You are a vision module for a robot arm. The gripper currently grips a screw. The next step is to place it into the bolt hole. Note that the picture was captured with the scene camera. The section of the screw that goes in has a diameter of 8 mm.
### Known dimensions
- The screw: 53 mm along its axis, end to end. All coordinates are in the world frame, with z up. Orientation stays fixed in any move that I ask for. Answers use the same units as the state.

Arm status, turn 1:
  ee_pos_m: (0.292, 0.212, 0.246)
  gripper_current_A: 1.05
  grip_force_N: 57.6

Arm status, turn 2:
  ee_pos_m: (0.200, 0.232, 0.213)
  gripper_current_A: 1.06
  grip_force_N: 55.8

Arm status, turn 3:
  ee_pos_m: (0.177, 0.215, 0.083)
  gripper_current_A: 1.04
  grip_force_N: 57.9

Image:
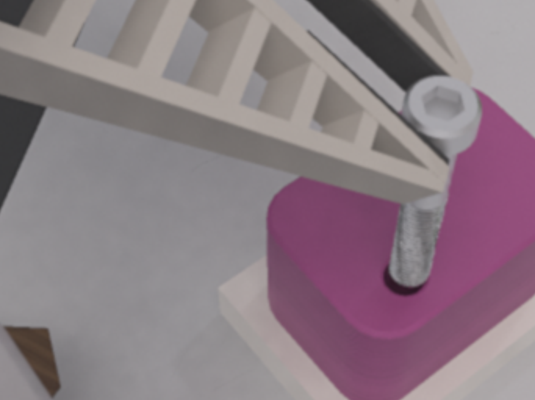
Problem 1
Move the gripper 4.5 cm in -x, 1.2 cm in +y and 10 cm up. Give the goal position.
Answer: (0.132, 0.227, 0.183)

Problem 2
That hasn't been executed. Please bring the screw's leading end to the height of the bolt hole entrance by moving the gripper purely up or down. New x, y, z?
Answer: (0.177, 0.215, 0.079)

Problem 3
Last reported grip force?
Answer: 57.9 N
